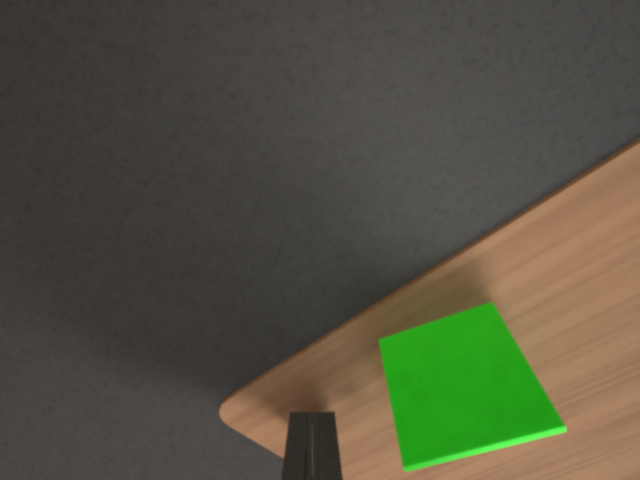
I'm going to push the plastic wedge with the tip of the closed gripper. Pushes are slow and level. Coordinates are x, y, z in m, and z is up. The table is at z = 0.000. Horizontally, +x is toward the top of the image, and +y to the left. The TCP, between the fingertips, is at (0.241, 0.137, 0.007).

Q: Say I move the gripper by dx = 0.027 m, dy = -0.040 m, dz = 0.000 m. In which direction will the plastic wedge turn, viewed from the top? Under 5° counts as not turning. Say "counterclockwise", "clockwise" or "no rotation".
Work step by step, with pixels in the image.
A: The push goes from (312, 431) to (448, 375).
In the image, it goes mostly right.
The center of mass is at (467, 405). Projected to the push's height, it's at (461, 389).
The push's line passes above the center of mass.
Pushing right, above the center of mass, turns it clockwise.
Answer: clockwise
